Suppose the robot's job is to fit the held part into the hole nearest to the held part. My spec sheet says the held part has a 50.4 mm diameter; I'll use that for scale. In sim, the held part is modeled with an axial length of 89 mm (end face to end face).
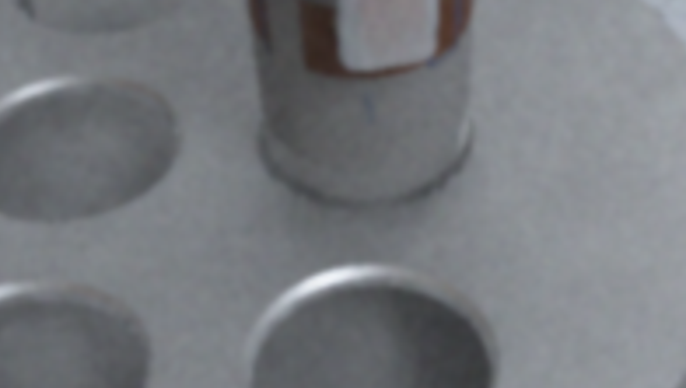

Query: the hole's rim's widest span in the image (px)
204

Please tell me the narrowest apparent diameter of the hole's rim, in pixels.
134

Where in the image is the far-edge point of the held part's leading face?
[364, 63]

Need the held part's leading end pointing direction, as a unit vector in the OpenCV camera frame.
[-0.04, 0.66, 0.75]

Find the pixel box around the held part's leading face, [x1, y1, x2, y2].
[274, 63, 460, 198]

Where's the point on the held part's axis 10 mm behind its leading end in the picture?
[366, 99]

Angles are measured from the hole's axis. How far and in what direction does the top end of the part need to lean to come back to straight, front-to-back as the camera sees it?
6° away from the camera

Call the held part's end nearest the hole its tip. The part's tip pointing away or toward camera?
away

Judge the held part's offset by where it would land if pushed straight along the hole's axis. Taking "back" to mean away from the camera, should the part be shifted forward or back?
back

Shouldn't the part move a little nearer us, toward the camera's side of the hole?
No

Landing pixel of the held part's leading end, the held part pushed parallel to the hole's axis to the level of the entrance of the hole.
[367, 139]

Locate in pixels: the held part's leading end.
[367, 127]

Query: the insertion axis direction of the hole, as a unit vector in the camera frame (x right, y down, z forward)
[-0.03, 0.73, 0.68]

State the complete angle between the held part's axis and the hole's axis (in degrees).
6
